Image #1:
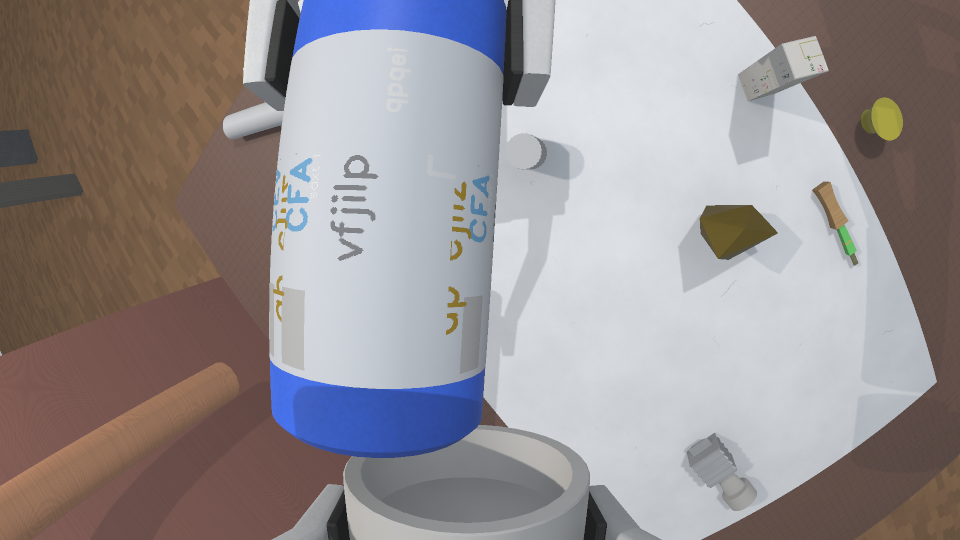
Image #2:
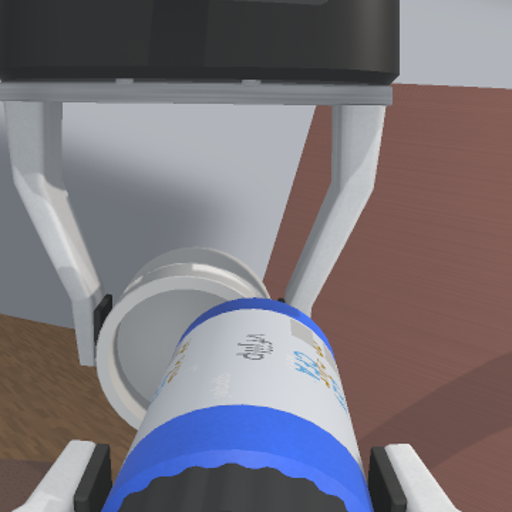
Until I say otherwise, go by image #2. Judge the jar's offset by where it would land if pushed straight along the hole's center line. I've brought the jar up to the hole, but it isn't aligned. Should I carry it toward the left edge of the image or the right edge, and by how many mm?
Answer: The left edge, 18.4 mm
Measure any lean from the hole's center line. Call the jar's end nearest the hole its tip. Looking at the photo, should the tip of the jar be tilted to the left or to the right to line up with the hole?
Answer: To the left.
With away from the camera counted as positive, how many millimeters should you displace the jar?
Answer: 4.6 mm
